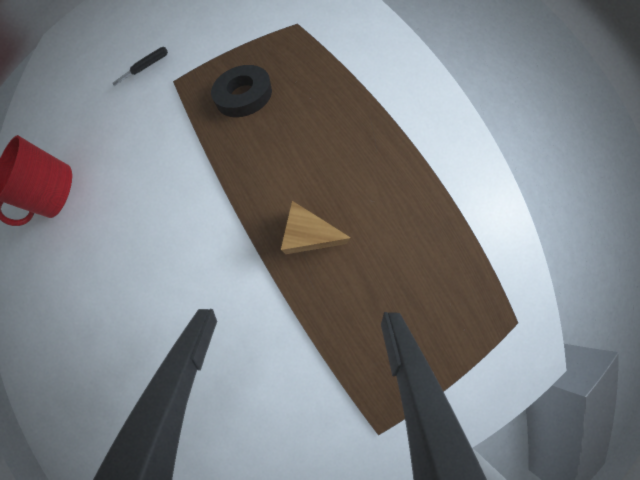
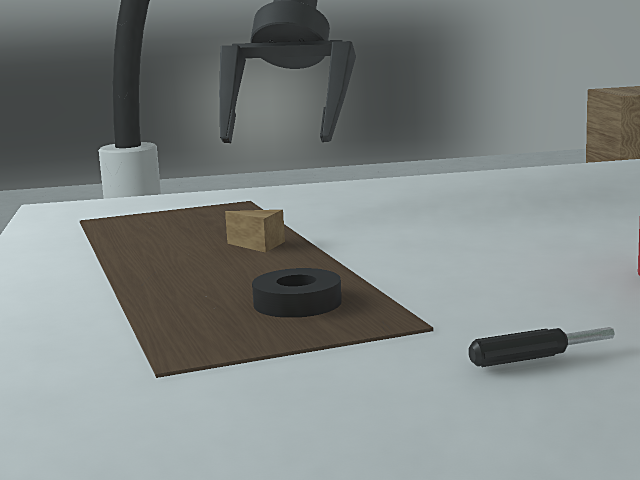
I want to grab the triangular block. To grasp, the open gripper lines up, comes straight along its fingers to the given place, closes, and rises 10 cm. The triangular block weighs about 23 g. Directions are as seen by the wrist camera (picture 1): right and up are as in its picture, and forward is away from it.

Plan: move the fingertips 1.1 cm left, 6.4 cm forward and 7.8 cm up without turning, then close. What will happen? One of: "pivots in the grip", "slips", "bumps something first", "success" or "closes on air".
closes on air
